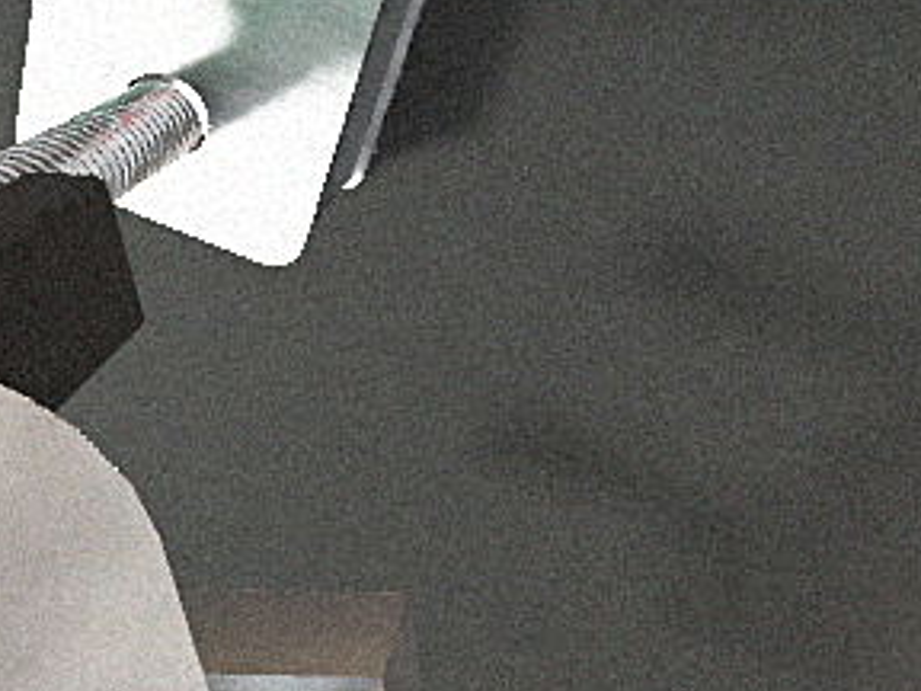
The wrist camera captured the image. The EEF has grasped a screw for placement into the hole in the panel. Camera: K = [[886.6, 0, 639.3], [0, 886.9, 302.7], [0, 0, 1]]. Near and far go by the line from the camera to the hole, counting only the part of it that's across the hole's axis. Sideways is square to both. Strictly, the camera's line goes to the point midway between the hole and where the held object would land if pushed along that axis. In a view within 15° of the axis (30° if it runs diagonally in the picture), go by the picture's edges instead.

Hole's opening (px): [165, 115]
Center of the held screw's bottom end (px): [164, 118]
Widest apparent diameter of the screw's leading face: 84 px
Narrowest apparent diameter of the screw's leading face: 64 px
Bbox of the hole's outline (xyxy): [121, 73, 208, 156]
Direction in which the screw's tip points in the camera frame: [0.04, -0.48, 0.88]
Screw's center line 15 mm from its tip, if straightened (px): [111, 150]
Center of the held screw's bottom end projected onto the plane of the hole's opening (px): [169, 115]
